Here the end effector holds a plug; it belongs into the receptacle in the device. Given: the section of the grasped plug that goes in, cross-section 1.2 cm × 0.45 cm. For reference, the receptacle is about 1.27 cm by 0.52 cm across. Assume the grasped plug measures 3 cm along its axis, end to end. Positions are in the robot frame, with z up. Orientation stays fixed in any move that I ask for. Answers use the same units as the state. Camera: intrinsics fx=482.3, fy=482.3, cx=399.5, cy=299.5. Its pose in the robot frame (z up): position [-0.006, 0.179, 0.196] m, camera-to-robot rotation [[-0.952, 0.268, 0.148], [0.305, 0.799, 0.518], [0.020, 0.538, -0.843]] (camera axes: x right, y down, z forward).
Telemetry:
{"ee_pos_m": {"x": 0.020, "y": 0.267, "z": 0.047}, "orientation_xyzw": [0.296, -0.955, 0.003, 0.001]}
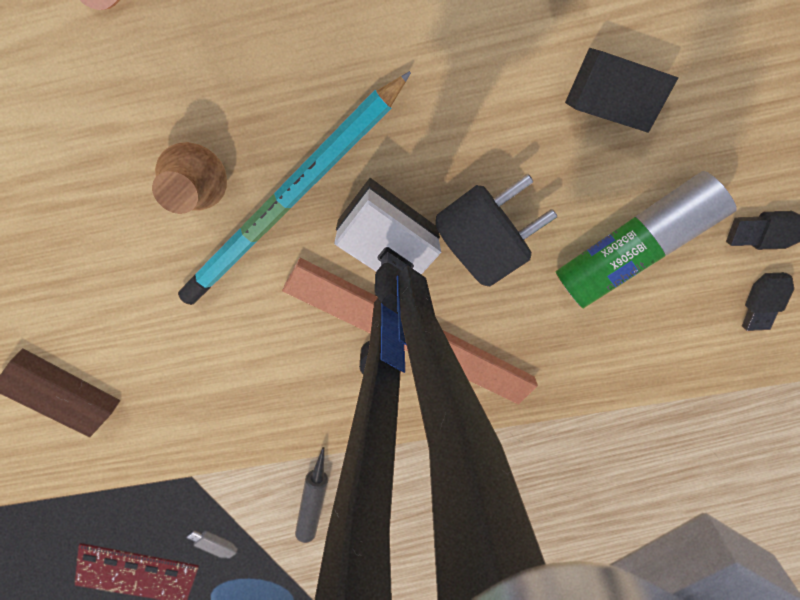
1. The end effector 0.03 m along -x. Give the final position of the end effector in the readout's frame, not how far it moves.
{"x": -0.010, "y": 0.267, "z": 0.047}

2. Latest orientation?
[0.296, -0.955, 0.003, 0.001]
